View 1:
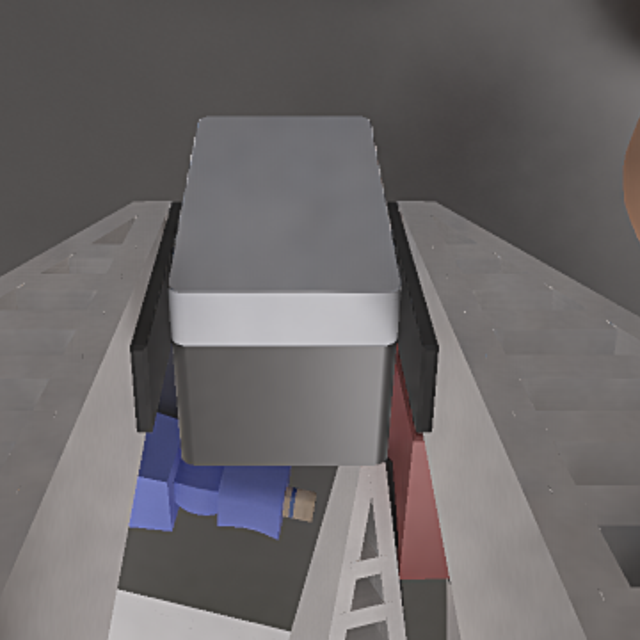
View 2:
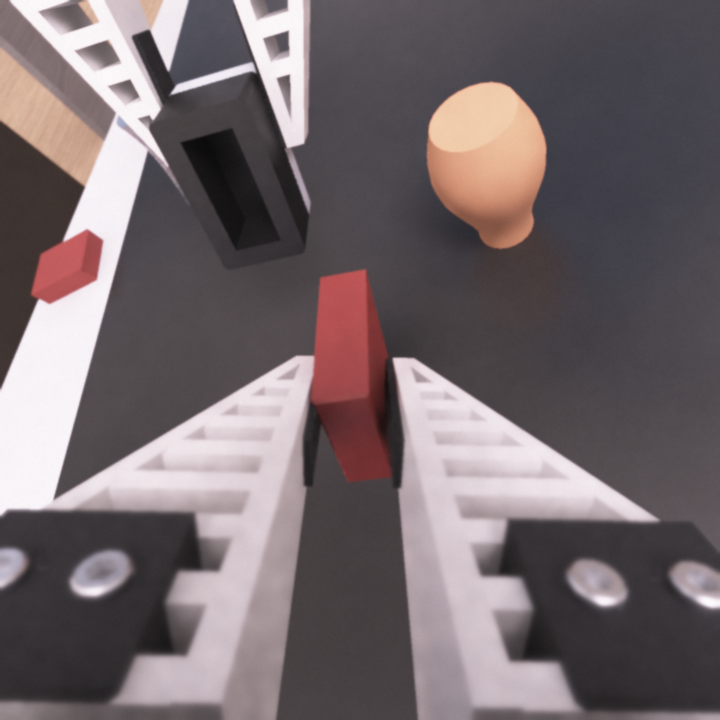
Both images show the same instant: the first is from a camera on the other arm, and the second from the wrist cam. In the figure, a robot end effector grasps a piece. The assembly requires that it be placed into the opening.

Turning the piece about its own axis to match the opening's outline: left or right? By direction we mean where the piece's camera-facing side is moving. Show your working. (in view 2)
Across its leading end, its midline runs from (338, 321) to (375, 315)
Matched to the opening, that would run from (338, 322) to (375, 314)
So it's rolled about 2° right
=> Left
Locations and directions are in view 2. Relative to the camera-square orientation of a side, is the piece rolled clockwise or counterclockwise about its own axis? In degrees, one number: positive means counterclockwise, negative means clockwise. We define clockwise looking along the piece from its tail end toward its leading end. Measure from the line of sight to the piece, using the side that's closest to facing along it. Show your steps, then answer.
Across its leading end, its midline runs from (338, 321) to (375, 315)
Square to the camera, that would run from (337, 318) to (375, 318)
So it's rolled about 12° counterclockwise
=> 12
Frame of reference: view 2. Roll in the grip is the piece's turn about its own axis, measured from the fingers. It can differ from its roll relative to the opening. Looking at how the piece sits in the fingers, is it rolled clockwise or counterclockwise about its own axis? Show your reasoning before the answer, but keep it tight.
Across its leading end, its midline runs from (338, 321) to (375, 315)
Square in the fingers, that would run from (337, 318) to (375, 318)
So it's rolled about 13° counterclockwise
=> Counterclockwise
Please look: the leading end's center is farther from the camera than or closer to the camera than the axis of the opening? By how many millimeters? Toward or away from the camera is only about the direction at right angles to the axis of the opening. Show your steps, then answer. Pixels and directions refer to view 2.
View 2: leading end at (356, 318), opening at (234, 195)
View 1: leading end at (429, 379), opening at (284, 347)
Let g be the gap along the axis, d the offset away from view 2's camera, and s the offset to the right in view 2
s ≈ 32.4 mm
In view 2 it looks 15.5 mm out along the axis: 0.52 g + 0.83 d - 0.2 s = 15.5
In view 1 it looks 5.4 mm out along the axis: 0.77 g - 0.57 d - 0.28 s = 5.4
Solving: g = 26.2 mm, d = 10.0 mm
=> Farther, 10.0 mm
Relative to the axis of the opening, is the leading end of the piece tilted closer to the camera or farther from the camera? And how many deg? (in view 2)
0 degrees
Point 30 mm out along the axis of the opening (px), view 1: (284, 504)
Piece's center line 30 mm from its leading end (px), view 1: (415, 502)
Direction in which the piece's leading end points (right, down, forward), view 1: [0.00, -0.86, -0.52]
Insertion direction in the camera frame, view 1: [0.00, -0.85, -0.52]
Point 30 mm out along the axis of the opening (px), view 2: (210, 269)
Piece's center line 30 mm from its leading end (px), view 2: (357, 424)
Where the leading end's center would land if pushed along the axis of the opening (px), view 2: (356, 252)
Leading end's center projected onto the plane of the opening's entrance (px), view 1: (444, 249)
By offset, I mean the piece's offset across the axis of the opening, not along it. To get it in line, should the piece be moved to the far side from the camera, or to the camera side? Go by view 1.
To the camera side, 26.2 mm.
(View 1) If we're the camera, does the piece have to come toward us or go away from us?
toward us
